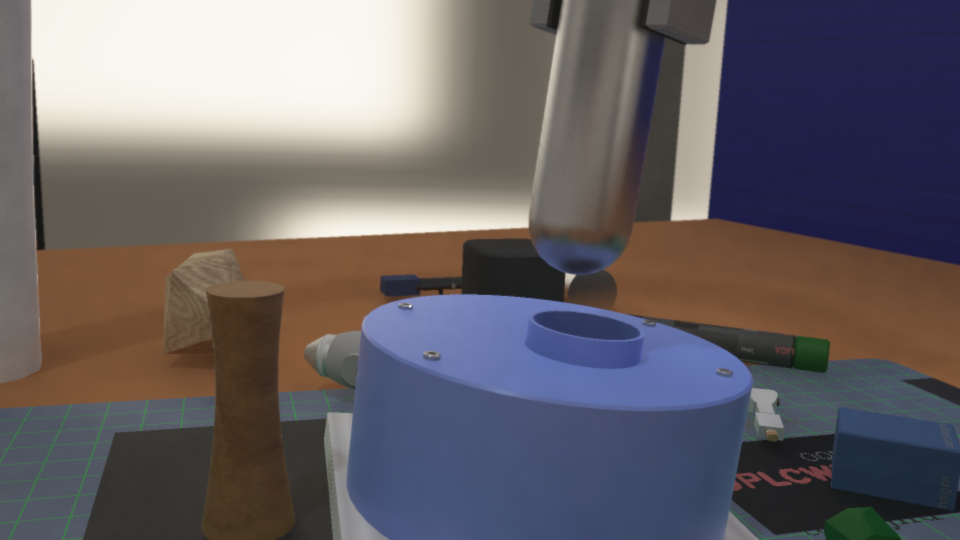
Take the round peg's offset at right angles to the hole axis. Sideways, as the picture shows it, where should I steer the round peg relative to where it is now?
Further right
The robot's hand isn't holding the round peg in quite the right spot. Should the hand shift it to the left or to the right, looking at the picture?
It should shift it to the right.
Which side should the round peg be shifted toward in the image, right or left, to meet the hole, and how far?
Right, 5.9 mm
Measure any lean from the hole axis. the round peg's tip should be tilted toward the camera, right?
no
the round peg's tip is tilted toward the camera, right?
yes
